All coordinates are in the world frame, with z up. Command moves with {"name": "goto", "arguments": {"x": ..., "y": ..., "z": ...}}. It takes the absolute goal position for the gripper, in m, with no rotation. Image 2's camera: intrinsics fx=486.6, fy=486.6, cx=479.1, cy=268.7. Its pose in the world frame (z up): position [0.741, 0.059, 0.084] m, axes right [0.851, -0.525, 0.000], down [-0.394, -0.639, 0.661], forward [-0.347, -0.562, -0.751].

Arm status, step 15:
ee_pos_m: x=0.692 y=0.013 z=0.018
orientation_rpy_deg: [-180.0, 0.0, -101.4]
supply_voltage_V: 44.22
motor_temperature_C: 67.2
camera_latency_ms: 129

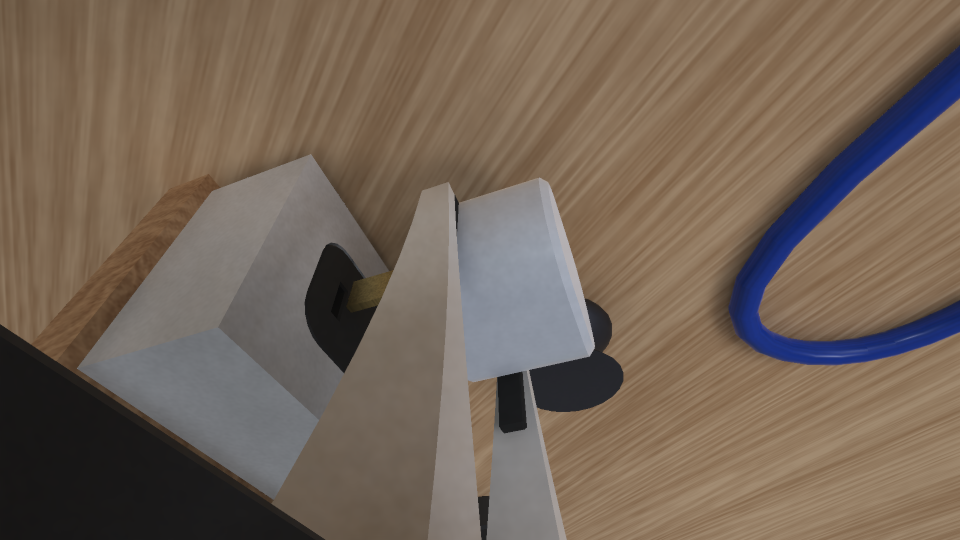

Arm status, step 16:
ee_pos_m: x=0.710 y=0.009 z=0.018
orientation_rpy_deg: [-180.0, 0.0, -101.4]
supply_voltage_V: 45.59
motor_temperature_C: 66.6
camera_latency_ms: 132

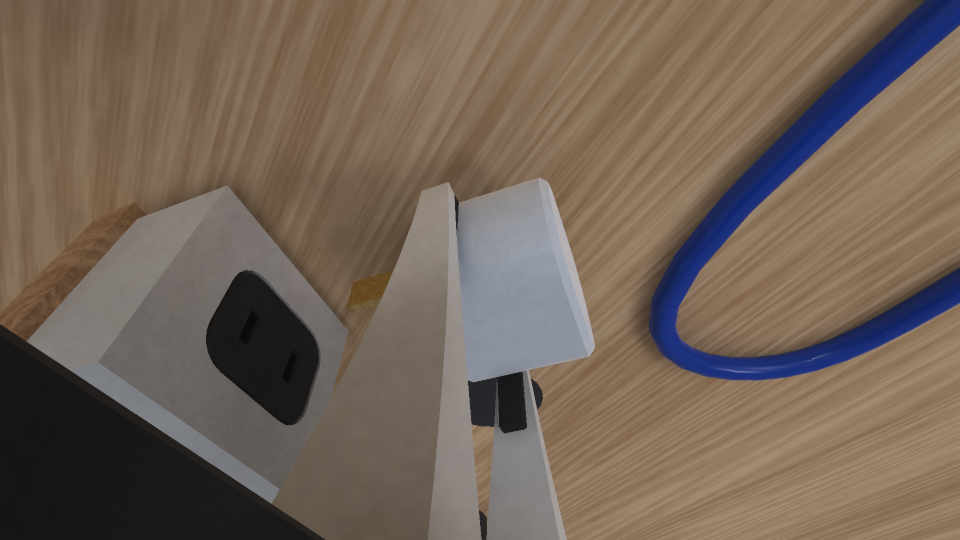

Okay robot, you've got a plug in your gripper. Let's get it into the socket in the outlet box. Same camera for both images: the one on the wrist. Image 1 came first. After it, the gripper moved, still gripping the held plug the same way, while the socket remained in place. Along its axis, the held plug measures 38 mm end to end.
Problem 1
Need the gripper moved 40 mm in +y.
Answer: {"name": "goto", "arguments": {"x": 0.710, "y": 0.049, "z": 0.018}}
